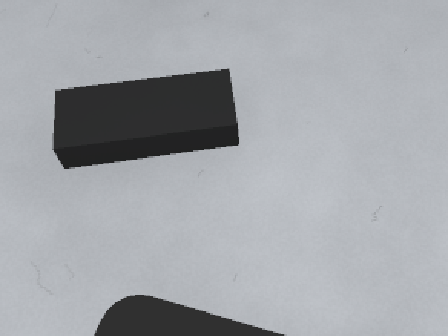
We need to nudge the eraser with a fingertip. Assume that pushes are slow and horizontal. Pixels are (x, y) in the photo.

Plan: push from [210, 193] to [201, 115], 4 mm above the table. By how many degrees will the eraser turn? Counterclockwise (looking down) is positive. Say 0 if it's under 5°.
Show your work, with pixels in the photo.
In the photo, it goes mostly up.
The center of mass is at [148, 117].
The push's line passes right of the center of mass.
Pushing up, right of the center of mass, turns it counterclockwise.
Answer: 28
